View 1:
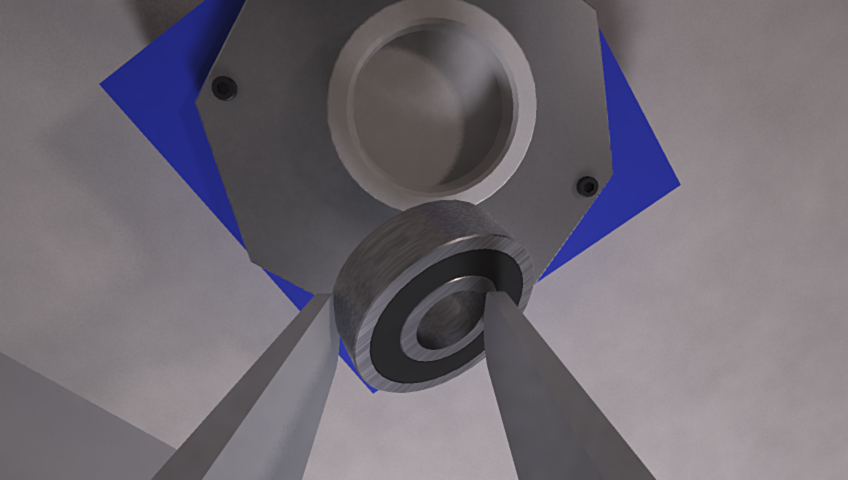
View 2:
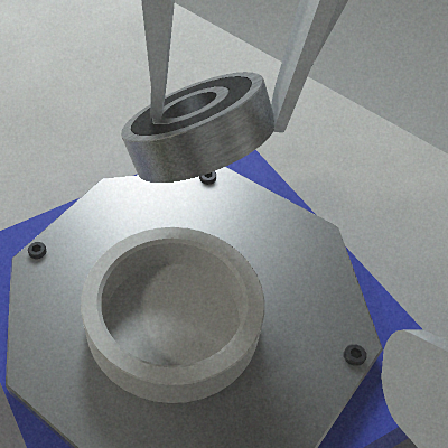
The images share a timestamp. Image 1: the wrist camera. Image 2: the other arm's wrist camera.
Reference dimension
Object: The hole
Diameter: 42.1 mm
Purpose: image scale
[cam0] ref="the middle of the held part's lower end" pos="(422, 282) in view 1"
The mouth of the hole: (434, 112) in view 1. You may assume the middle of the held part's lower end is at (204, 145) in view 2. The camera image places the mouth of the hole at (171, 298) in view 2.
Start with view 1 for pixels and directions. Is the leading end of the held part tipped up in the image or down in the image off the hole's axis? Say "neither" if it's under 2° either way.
Up
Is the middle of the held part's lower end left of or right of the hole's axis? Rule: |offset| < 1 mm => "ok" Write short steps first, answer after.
Leading end at (422, 282), hole at (434, 112)
Gap along the axis ≈ 27.2 mm
Pushed straight in, it lands at (412, 246)
Its miss has a component of 21.3 px left
Scale that way ≈ 3.75 px/mm
Offset = 21.3 / 3.75 = 5.7 mm
Final answer: Left
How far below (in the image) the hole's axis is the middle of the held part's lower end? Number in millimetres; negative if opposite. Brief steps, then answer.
Leading end at (422, 282), hole at (434, 112)
Gap along the axis ≈ 27.2 mm
Pushed straight in, it lands at (412, 246)
Its miss has a component of 133.9 px down in the image
Scale that way ≈ 3.75 px/mm
Offset = 133.9 / 3.75 = 35.7 mm
Final answer: 35.7
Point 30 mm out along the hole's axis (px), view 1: (452, 114)
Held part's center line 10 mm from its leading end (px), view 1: (444, 312)
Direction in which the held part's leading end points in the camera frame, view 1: [-0.47, -0.56, 0.69]
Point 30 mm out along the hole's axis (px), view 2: (172, 236)
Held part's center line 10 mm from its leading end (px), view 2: (192, 113)
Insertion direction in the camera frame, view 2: [0.06, 0.56, 0.83]
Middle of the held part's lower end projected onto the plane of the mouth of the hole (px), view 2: (199, 207)
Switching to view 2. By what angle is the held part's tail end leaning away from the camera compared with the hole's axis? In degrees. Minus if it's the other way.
23
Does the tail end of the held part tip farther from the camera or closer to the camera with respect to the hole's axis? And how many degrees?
23° farther
